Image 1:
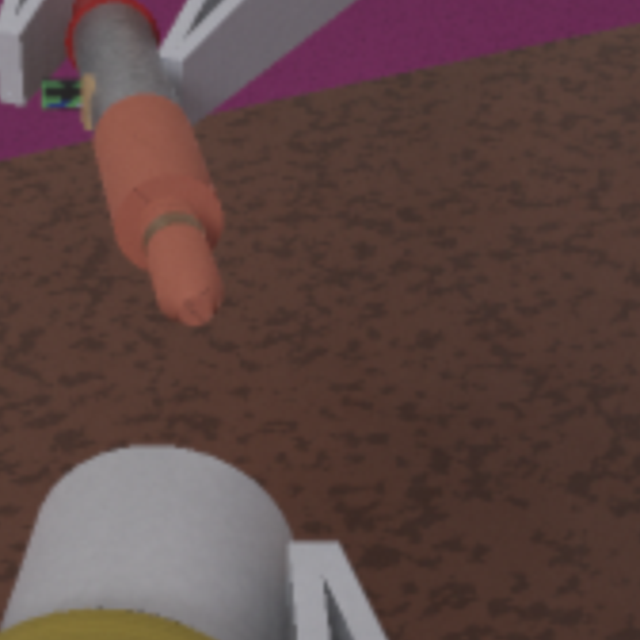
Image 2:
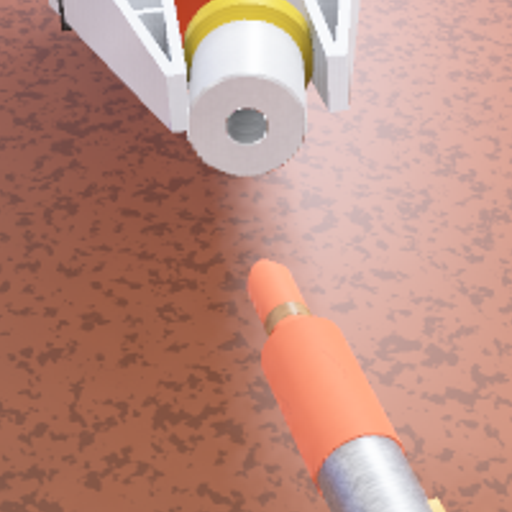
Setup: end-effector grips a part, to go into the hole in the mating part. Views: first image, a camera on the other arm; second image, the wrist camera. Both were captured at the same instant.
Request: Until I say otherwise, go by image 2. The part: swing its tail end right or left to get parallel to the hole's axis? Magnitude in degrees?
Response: Left, 15.3 degrees

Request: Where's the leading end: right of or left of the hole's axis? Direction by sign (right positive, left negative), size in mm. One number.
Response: +1.8

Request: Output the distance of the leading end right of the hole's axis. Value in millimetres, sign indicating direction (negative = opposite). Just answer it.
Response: +1.8
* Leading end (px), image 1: (195, 310)
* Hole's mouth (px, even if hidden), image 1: (165, 553)
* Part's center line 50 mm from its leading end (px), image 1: (120, 66)
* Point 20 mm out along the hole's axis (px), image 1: (204, 381)
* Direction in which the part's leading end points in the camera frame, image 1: [0.14, 0.44, -0.88]
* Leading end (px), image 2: (262, 268)
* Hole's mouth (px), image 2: (246, 127)
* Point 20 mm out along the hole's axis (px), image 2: (245, 216)
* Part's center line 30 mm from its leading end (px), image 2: (354, 456)
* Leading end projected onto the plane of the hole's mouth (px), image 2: (260, 127)
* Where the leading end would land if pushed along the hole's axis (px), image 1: (135, 552)
